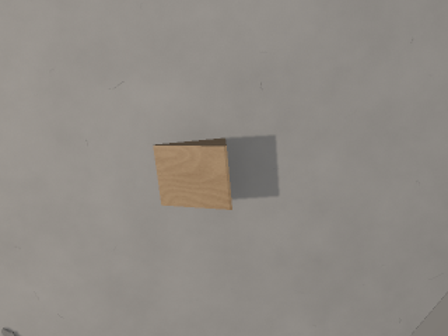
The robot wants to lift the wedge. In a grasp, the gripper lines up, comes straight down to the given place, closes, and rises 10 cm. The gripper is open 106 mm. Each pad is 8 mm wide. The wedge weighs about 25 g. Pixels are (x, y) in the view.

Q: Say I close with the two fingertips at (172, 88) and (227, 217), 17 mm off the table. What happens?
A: It's held firmly, and lifts cleanly.
